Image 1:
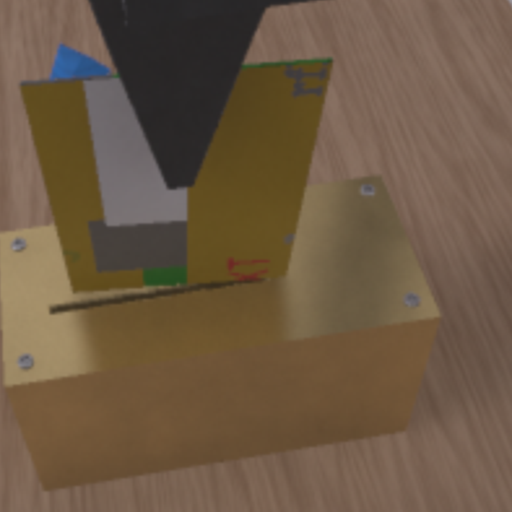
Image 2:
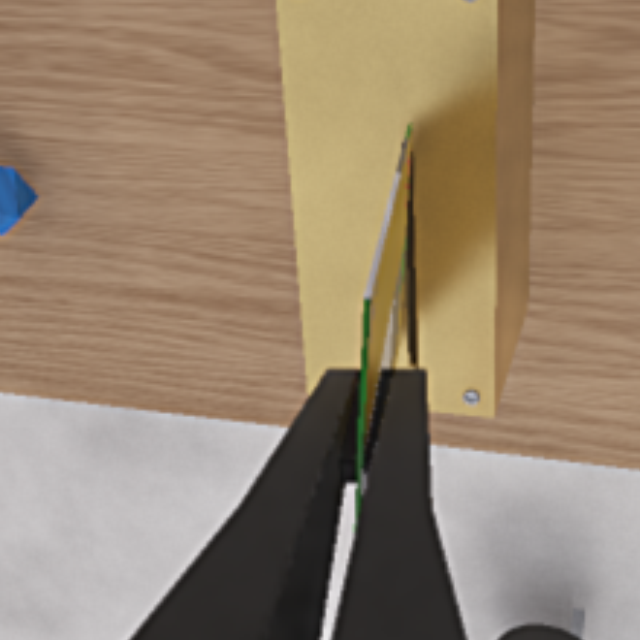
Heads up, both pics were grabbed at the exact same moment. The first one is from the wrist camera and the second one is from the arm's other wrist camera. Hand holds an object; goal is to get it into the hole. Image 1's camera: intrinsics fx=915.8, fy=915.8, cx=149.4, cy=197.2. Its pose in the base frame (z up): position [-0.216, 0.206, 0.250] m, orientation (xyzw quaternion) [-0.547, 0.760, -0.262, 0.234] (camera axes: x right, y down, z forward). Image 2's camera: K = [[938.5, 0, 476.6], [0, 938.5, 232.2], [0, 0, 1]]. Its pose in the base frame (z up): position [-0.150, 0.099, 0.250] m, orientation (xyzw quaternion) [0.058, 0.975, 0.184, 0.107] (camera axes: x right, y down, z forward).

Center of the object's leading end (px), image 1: (179, 283)
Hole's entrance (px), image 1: (158, 293)
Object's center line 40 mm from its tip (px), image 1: (178, 204)
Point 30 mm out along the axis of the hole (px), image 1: (150, 217)
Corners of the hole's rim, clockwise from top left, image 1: (52, 306), (262, 273), (264, 279), (53, 312)
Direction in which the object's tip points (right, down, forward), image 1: [0.03, 0.51, 0.86]
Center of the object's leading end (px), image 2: (403, 239)
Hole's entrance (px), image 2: (410, 260)
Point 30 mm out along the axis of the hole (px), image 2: (373, 320)
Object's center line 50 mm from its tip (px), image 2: (383, 346)
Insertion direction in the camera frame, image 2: [0.19, -0.37, 0.91]
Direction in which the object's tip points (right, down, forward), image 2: [0.00, -0.37, 0.93]
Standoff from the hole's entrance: 0.8 mm
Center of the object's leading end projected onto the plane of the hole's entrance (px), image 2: (404, 238)
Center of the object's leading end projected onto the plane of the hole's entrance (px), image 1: (179, 285)
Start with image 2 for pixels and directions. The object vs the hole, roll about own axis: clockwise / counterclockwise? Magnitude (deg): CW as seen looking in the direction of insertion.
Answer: Clockwise, 5°
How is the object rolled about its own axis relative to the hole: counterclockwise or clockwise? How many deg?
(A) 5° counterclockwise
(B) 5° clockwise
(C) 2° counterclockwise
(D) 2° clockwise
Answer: B
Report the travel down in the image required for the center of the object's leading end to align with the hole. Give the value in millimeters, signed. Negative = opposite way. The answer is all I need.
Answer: 5.5
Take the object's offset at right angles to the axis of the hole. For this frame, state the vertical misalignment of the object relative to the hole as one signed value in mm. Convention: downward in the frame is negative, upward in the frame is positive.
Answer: +5.5 mm
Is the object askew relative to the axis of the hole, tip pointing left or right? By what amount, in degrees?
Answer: Left, 11°
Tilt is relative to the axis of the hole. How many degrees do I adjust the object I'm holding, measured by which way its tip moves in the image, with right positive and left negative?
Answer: 11°
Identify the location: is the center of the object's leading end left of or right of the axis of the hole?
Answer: Left
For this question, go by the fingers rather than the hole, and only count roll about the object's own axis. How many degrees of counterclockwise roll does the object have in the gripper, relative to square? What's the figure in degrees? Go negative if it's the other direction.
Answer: -5
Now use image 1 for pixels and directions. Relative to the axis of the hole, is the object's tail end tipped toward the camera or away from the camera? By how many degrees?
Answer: Toward, 11°
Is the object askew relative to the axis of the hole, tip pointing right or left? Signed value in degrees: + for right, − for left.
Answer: -1
